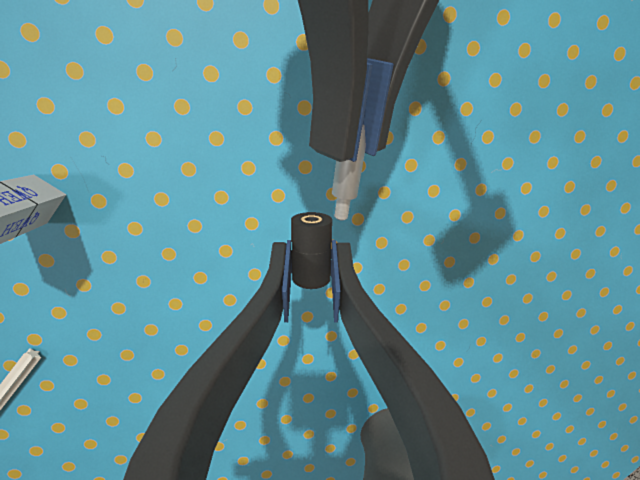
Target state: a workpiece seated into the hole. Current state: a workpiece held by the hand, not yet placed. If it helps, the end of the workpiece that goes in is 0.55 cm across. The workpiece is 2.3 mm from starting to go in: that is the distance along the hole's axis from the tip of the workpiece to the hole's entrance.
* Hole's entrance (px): (311, 219)
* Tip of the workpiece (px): (340, 218)
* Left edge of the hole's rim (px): (304, 219)
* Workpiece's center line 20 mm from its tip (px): (347, 172)
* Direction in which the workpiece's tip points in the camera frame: [-0.10, 0.84, 0.53]
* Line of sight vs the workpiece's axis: 62°
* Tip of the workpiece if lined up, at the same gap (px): (311, 214)
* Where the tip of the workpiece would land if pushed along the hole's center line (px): (340, 223)
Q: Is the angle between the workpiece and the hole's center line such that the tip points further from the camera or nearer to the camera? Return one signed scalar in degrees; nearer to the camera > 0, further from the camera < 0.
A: -8
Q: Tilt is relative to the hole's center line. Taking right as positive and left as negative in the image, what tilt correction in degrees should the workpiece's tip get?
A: 5°
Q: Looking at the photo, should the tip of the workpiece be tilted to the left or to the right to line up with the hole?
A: To the right.
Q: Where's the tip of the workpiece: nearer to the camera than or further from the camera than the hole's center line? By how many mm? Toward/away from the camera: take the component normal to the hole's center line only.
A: Nearer, 4 mm
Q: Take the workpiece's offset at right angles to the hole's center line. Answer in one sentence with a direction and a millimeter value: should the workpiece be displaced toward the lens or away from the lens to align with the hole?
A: It should be displaced 4 mm away from the lens.
